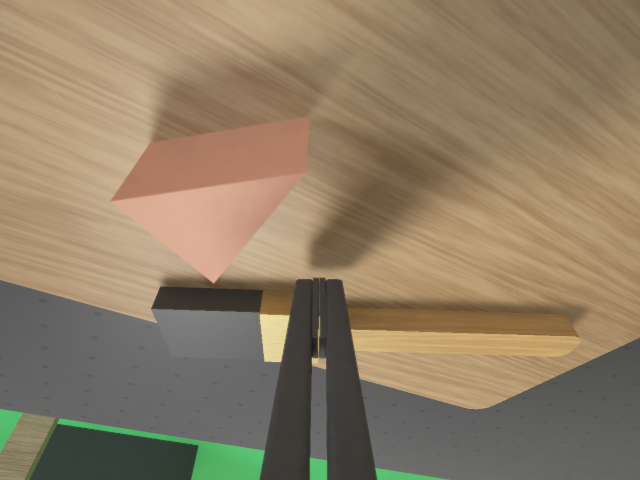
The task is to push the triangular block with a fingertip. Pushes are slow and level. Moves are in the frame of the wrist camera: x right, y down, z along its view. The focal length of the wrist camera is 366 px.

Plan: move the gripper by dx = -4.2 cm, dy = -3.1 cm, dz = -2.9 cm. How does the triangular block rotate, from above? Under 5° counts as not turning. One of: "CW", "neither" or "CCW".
CW

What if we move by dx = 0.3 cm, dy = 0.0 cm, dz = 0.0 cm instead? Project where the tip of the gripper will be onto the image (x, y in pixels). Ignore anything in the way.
[327, 288]

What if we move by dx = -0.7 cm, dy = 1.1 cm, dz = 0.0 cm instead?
[302, 317]
